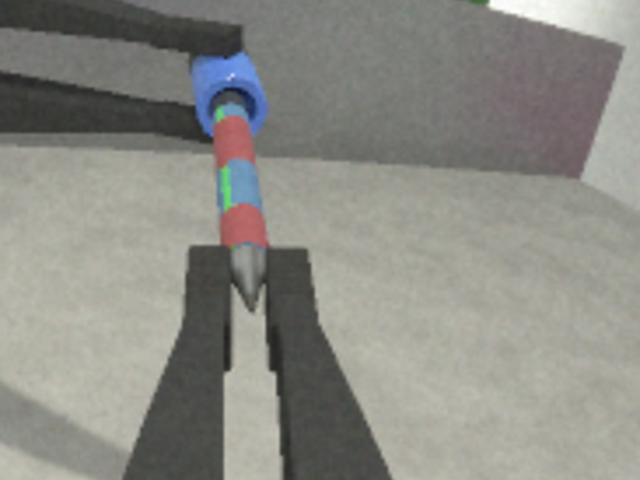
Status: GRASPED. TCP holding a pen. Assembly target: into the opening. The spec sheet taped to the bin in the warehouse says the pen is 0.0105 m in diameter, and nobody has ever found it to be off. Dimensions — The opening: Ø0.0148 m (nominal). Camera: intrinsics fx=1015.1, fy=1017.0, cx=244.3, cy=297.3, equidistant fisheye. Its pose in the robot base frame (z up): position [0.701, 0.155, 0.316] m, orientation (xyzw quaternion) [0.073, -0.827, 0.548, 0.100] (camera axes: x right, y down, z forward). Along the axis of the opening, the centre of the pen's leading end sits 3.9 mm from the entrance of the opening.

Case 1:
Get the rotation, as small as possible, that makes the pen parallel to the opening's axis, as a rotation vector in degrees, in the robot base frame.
[1, 0, 3]
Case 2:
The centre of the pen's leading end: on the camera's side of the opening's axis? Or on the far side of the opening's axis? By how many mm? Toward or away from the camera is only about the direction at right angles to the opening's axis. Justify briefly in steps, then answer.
Leading end at (228, 107), opening at (232, 110)
Gap along the axis ≈ 3.9 mm
Pushed straight in, it lands at (227, 103)
Its miss has a component of 8.1 px towards the camera
Scale that way ≈ 3.13 px/mm
Offset = 8.1 / 3.13 = 2.6 mm
Answer: camera's side, 2.6 mm
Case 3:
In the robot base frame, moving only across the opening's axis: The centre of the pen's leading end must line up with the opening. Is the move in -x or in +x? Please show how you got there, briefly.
Move right ≈ 0.9 mm, along [-0.87, -0.08, 0.49]
Move away from the camera ≈ 2.6 mm, along [-0.47, -0.16, -0.87]
x: 0.9 × -0.87 + 2.6 × -0.47 = -2.0 mm
Answer: -x
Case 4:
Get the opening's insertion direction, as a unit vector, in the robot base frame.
[0.15, -0.98, 0.10]
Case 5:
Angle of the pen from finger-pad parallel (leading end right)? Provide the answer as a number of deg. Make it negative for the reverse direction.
-2
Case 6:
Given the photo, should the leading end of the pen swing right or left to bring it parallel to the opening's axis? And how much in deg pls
left, 3°
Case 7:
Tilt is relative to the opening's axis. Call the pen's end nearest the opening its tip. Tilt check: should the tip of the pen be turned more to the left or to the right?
left
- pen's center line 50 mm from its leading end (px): (236, 174)
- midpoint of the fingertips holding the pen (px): (247, 269)
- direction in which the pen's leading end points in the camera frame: [-0.05, -0.51, 0.86]
